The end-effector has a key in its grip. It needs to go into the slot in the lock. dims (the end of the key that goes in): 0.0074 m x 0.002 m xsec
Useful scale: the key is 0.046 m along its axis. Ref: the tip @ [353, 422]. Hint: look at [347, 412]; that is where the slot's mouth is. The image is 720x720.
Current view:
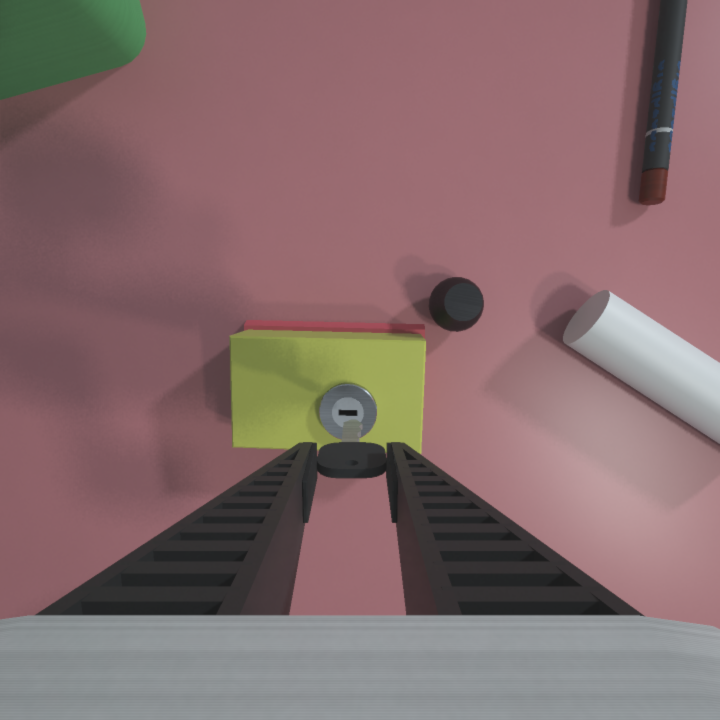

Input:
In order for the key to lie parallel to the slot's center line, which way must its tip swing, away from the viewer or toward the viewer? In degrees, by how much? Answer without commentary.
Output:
away, 1°

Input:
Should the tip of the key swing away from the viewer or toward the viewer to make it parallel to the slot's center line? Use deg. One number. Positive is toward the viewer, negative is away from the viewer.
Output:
-1

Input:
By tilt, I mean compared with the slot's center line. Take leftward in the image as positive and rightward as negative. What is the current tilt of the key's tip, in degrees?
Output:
3°

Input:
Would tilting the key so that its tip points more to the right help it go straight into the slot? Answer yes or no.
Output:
yes

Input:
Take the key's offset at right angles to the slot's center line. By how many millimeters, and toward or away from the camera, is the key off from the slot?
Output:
1.6 mm toward the camera.

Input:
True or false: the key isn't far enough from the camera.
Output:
True
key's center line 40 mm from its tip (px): [351, 465]
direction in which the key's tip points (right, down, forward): [0.00, -0.19, 0.98]
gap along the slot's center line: 16.1 mm
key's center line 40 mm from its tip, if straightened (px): [345, 461]
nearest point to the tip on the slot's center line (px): [344, 424]
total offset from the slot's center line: 3.5 mm
